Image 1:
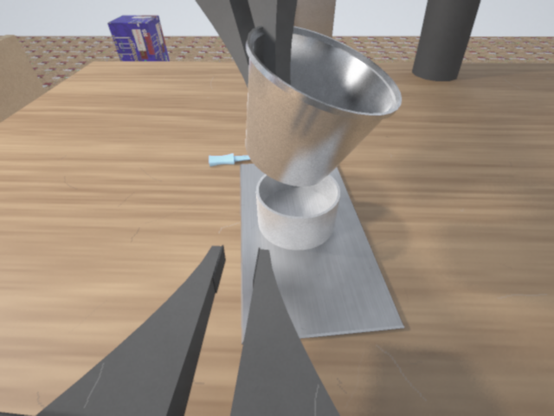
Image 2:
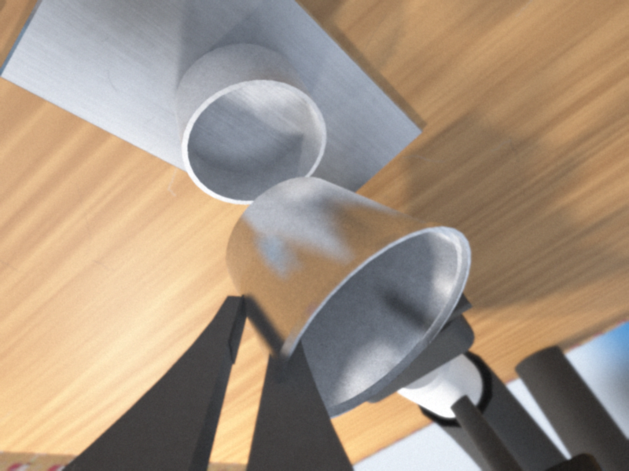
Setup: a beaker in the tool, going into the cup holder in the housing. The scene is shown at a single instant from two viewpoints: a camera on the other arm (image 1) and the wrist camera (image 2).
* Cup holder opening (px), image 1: (297, 188)
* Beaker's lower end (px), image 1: (288, 153)
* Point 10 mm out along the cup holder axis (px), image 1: (298, 174)
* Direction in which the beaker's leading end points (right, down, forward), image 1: [-0.30, 0.62, 0.72]
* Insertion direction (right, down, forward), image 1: [0.01, 0.73, 0.68]
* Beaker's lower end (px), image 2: (288, 238)
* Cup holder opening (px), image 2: (257, 149)
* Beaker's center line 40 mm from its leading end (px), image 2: (374, 324)
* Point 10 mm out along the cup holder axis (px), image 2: (264, 167)
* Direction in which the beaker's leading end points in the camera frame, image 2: [-0.57, -0.53, 0.62]
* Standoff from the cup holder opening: 31 mm
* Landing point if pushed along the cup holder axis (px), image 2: (266, 177)
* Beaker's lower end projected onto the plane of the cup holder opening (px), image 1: (287, 201)

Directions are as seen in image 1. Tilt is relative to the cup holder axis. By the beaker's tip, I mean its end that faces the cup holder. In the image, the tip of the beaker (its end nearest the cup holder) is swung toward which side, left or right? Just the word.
left

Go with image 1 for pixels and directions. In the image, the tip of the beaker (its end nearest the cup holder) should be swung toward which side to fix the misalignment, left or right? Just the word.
right

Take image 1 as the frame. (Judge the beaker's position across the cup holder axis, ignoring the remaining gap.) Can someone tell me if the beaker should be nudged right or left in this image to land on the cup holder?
It should be nudged right.

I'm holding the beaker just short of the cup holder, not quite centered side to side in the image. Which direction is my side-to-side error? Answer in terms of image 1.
Leftward.

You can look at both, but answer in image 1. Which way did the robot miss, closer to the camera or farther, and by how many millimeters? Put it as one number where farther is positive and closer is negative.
-11 mm

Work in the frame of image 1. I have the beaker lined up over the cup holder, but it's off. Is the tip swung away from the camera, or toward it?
Away from the camera.

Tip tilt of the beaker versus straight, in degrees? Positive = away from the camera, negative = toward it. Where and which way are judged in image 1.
+5°

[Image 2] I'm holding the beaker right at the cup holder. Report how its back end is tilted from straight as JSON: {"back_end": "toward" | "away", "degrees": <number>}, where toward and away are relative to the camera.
{"back_end": "toward", "degrees": 3}

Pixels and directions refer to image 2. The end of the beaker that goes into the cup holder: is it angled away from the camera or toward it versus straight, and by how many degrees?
Away from the camera, 3°
